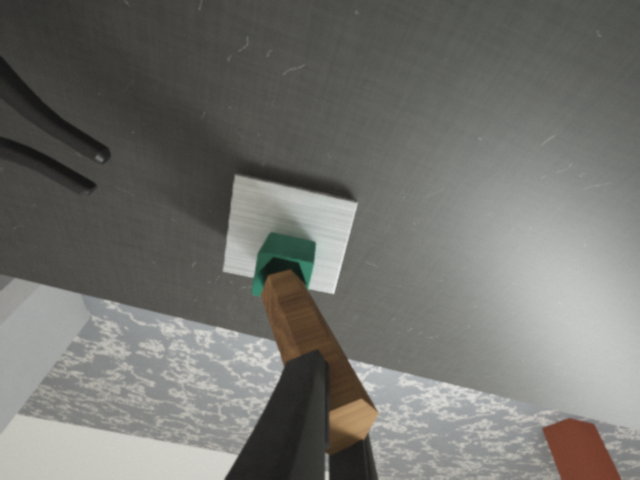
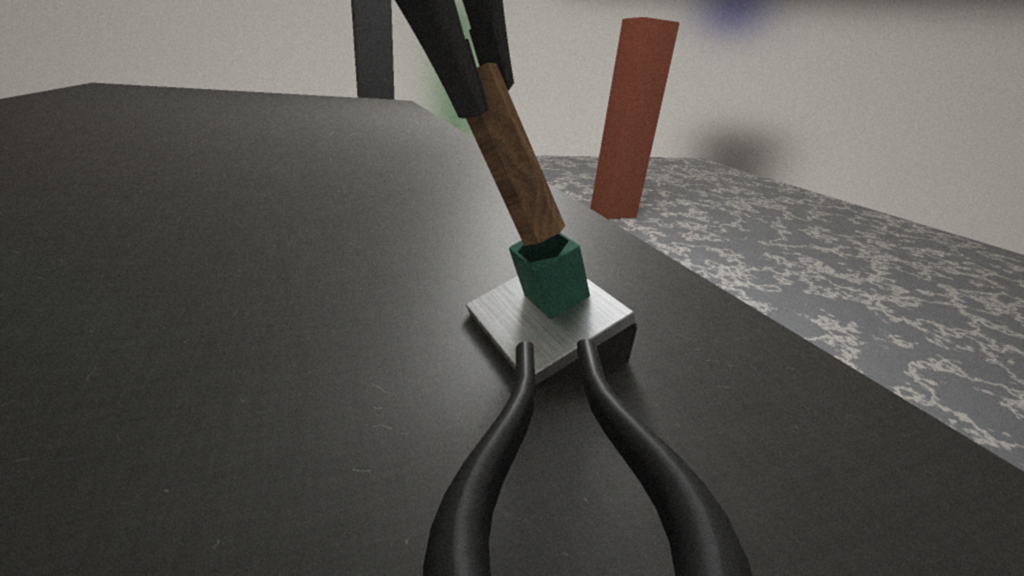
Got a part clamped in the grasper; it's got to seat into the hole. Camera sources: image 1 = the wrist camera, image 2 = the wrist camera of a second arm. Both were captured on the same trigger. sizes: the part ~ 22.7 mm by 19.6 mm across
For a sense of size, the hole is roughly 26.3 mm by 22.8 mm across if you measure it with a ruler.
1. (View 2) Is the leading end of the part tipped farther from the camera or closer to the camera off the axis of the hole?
Closer

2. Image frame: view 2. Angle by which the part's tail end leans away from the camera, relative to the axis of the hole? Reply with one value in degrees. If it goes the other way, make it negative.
+19.9

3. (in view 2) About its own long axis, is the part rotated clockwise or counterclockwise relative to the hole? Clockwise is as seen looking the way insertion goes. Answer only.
Counterclockwise

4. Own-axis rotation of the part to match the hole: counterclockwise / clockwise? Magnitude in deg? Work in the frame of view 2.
18.6 degrees clockwise
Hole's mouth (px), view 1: (282, 279)
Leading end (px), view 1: (282, 288)
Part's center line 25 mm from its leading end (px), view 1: (295, 317)
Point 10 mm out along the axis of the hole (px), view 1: (279, 288)
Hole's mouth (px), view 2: (542, 246)
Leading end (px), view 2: (544, 235)
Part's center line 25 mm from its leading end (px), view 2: (523, 188)
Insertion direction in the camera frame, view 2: [0.27, 0.76, 0.59]
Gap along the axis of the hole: 4.1 mm
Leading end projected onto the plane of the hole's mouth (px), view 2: (546, 242)
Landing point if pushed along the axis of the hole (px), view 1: (283, 284)
